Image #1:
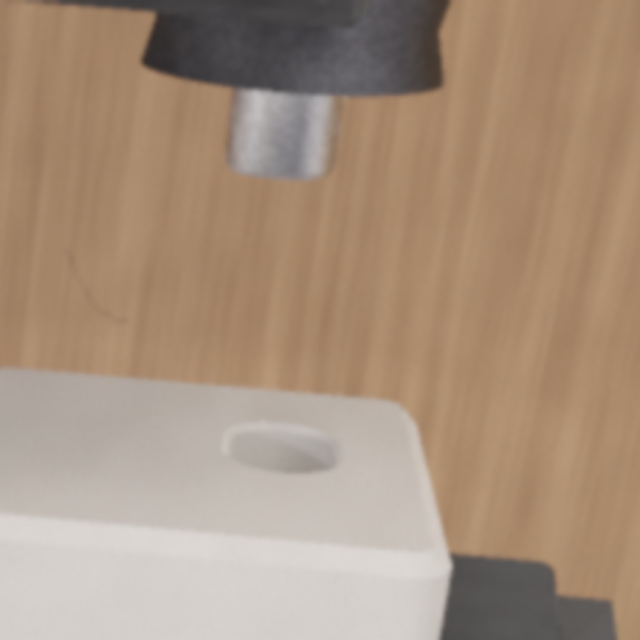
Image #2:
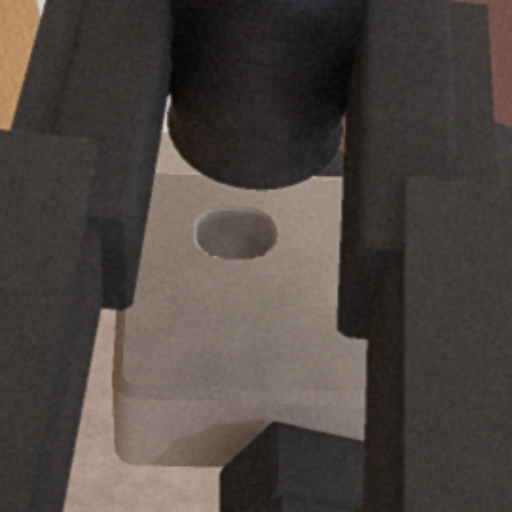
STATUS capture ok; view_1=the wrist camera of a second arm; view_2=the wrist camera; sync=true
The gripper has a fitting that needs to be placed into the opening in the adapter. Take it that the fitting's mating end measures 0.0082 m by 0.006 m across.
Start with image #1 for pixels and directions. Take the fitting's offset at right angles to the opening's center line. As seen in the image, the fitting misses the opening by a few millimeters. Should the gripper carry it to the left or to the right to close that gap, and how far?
To the right, 2 mm
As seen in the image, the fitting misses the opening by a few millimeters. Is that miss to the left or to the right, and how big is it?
To the left, 2 mm
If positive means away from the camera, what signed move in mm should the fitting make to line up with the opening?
+1 mm
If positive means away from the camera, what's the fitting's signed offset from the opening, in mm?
-1 mm
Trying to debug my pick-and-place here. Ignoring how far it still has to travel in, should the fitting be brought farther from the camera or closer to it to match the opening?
Farther
